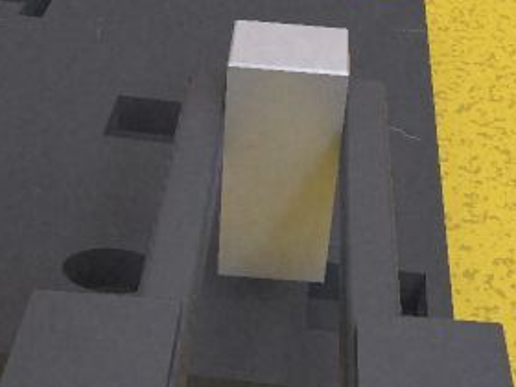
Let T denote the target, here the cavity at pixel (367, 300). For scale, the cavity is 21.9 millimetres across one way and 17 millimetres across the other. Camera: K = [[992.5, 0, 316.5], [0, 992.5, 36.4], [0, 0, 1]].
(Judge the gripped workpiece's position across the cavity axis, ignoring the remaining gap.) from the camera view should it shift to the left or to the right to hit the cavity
to the right

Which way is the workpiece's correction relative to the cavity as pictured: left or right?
Right

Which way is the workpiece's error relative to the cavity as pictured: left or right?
Left
